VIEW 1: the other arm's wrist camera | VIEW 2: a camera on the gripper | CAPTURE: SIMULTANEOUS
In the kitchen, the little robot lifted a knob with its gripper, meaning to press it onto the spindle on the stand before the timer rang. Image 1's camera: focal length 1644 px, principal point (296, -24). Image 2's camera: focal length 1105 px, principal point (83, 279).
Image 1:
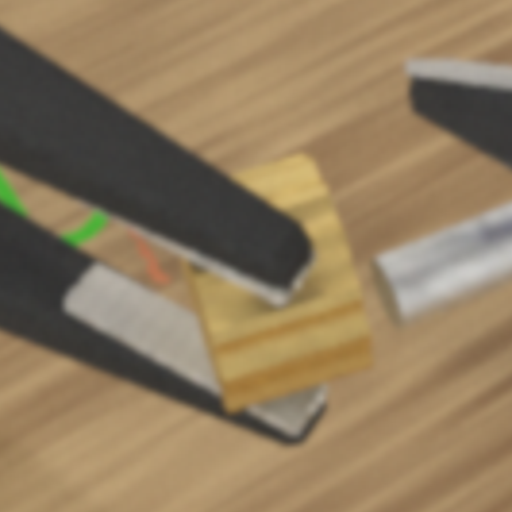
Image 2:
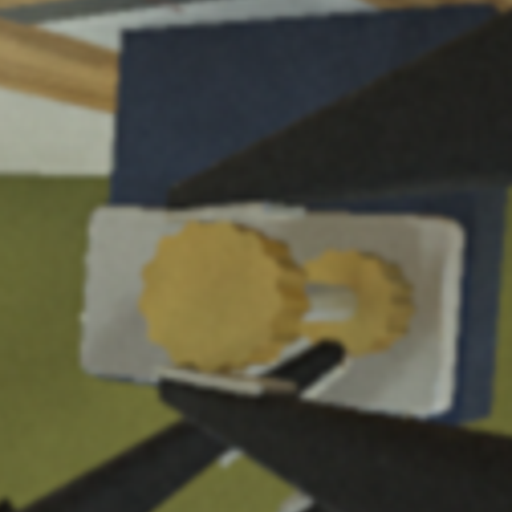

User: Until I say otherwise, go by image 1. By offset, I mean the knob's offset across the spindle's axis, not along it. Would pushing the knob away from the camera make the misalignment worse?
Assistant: Yes
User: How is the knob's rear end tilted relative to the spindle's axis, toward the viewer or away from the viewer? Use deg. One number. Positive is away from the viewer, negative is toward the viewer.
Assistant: 5
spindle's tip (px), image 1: (386, 293)
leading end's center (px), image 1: (336, 260)
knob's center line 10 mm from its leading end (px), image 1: (230, 293)
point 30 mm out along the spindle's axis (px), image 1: (62, 425)
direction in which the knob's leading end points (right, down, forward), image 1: [0.95, -0.27, 0.16]
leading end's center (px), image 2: (241, 299)
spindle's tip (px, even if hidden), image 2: (216, 297)
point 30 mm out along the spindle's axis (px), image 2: (104, 292)
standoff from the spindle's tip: 2.5 mm
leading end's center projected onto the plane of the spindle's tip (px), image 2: (248, 299)
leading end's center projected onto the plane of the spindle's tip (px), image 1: (361, 250)
